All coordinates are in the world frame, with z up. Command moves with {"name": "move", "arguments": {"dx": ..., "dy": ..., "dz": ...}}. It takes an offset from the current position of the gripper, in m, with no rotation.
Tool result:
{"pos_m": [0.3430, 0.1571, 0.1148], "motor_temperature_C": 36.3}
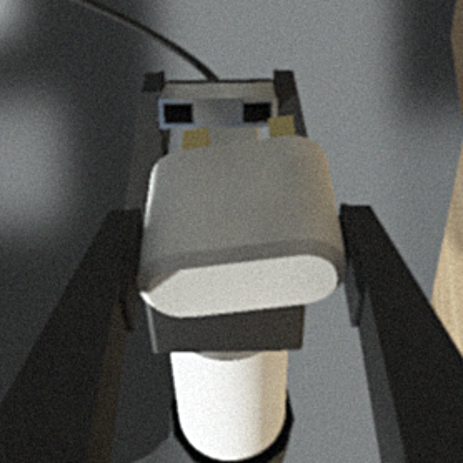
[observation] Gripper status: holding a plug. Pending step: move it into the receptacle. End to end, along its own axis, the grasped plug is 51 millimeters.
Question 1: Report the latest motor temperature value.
36.3 C

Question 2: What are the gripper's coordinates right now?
[0.3430, 0.1571, 0.1148]
